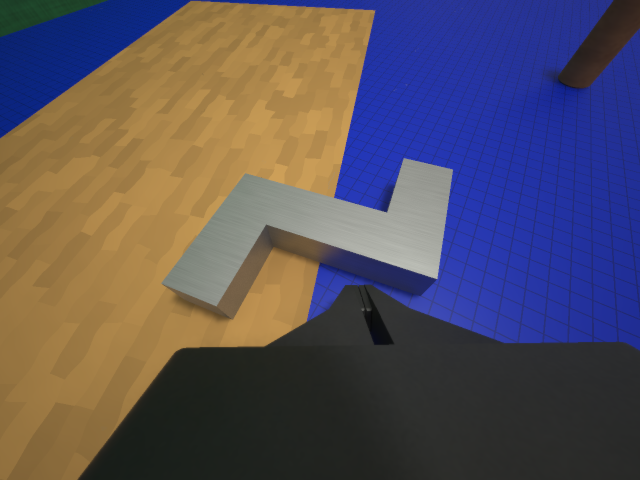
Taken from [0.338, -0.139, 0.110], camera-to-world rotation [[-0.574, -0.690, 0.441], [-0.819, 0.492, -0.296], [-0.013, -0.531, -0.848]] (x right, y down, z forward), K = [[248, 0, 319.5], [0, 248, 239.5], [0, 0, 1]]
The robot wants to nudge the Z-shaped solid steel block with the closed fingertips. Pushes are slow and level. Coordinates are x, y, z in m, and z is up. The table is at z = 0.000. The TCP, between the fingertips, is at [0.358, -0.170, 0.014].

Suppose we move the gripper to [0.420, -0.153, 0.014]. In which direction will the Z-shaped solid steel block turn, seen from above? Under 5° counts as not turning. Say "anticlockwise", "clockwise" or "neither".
clockwise

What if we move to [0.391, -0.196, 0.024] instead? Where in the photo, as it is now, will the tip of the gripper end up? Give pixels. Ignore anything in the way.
[357, 198]
